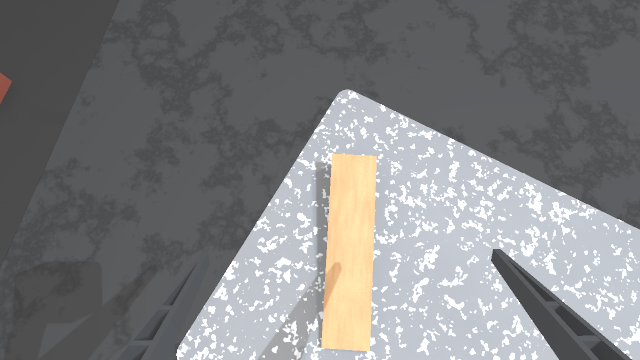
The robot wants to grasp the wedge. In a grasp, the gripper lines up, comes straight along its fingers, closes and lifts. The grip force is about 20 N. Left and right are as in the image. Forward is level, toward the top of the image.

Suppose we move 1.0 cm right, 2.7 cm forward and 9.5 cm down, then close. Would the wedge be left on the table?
No.
